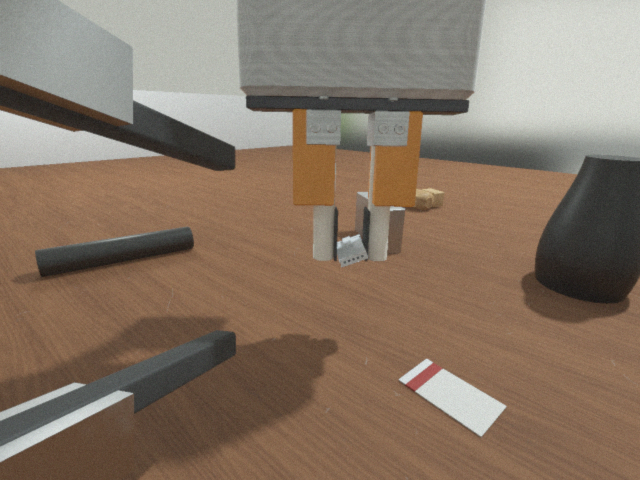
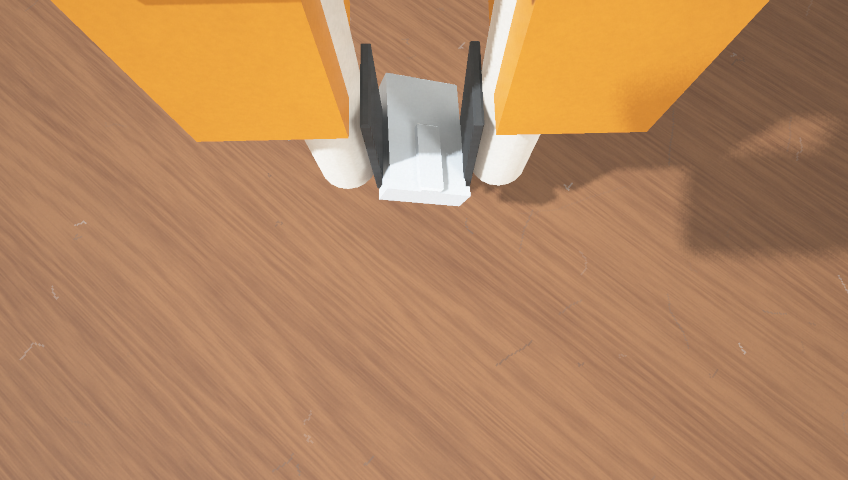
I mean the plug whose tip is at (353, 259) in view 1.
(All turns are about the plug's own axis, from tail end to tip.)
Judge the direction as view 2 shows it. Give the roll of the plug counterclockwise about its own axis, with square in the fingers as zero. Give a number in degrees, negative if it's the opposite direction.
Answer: -21
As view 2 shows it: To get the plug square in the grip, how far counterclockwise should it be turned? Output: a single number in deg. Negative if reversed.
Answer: 21
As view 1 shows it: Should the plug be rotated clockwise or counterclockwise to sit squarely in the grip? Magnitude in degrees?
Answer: Clockwise, 21°
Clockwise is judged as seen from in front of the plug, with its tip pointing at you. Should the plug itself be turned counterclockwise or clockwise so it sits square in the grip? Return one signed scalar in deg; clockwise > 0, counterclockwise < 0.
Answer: 21
